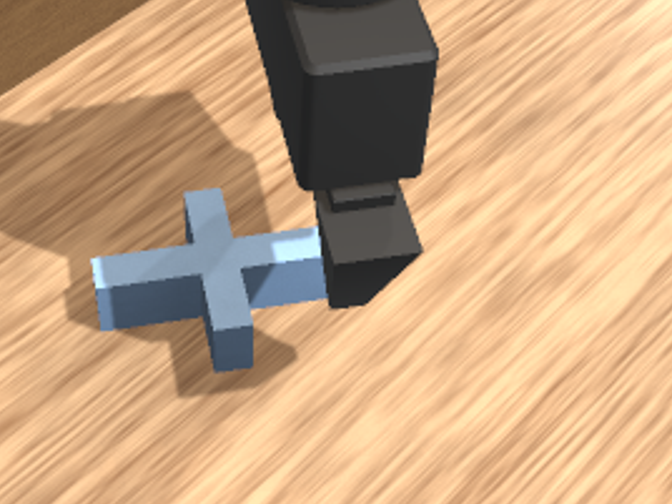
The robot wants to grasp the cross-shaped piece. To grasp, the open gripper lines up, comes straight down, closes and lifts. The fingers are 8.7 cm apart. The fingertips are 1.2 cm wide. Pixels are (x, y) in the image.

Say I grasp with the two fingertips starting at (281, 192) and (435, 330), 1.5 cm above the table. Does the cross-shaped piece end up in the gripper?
No
